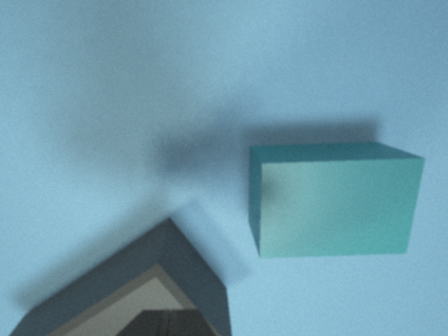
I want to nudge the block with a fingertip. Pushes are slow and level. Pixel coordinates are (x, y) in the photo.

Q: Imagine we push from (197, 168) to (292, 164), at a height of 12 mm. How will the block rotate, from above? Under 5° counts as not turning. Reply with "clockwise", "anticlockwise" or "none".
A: clockwise
